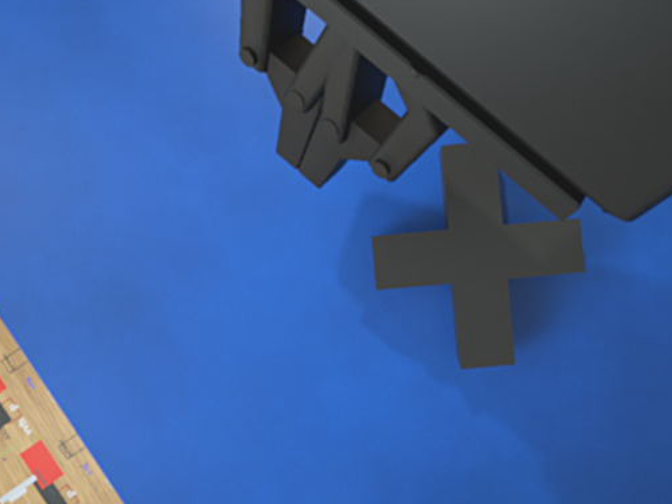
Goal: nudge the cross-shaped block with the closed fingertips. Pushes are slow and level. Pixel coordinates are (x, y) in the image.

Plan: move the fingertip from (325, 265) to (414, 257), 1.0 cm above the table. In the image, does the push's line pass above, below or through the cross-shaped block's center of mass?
Through it

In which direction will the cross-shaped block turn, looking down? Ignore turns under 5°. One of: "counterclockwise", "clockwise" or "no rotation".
no rotation
